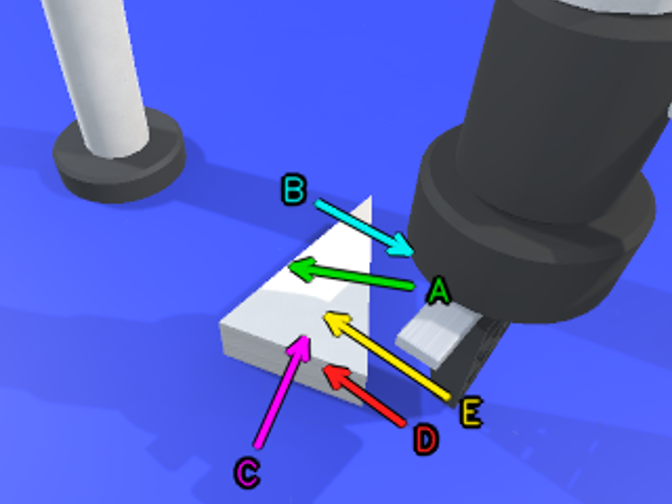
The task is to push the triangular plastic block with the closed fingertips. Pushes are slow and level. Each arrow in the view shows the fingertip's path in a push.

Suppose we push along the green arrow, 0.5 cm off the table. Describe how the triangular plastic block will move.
It slides, and turns counterclockwise by about 50° (seen from above).

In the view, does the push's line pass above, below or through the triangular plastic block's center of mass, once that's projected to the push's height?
Above it

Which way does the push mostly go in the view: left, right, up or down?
left

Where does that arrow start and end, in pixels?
From (411, 286) to (293, 267)
